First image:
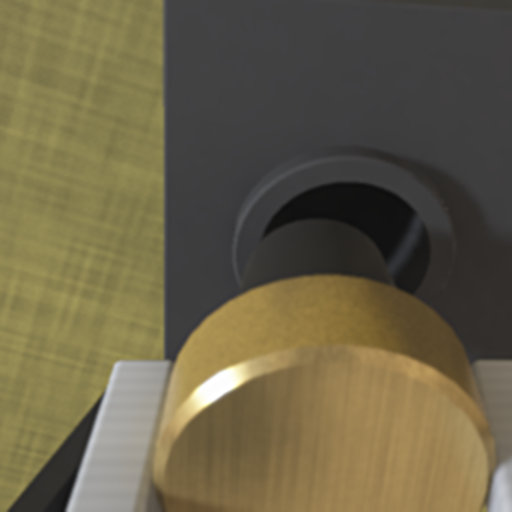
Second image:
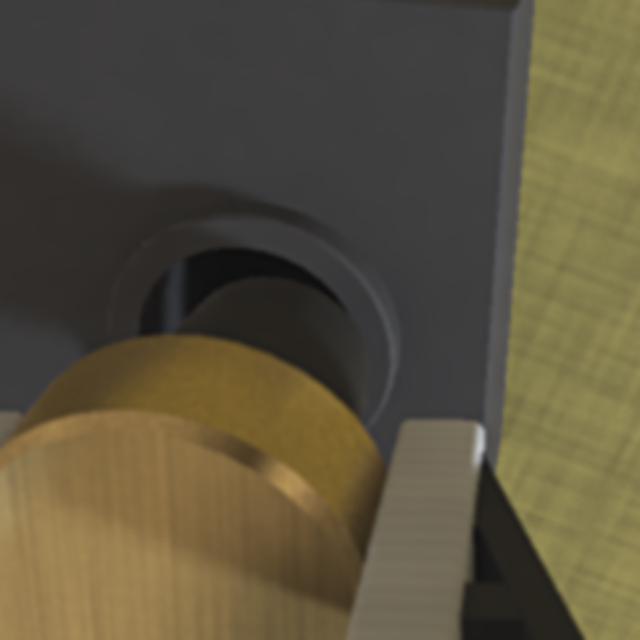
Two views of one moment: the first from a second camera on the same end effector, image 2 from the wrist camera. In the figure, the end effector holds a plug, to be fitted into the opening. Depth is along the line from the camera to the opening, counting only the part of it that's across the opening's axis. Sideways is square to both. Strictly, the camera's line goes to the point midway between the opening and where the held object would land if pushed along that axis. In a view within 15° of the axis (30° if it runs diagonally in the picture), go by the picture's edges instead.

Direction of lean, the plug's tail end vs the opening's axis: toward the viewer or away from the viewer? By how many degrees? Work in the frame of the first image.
0°
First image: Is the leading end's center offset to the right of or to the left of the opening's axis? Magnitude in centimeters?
Left, 0.4 cm
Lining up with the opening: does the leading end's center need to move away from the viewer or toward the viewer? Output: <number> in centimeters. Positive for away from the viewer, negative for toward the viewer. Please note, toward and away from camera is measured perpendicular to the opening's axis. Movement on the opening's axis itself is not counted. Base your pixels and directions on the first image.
-0.1
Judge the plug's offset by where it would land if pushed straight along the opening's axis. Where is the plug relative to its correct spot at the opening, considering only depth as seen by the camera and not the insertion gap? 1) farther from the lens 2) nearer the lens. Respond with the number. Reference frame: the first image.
1
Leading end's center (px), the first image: (315, 279)
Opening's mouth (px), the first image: (344, 257)
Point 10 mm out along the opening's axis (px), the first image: (350, 304)
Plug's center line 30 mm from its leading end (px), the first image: (326, 476)
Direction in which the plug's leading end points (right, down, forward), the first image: [-0.04, -0.39, 0.92]
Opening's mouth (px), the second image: (249, 348)
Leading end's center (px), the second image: (277, 359)
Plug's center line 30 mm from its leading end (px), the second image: (163, 587)
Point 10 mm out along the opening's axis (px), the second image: (216, 407)
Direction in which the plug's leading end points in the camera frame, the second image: [0.11, -0.35, 0.93]
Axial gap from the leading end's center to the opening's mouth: 0.3 cm
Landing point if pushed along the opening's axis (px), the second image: (286, 341)
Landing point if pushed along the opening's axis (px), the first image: (314, 264)
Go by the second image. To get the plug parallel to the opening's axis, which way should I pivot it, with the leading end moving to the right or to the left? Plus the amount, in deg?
0°
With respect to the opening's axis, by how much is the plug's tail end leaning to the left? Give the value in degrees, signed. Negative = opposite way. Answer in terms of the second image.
0
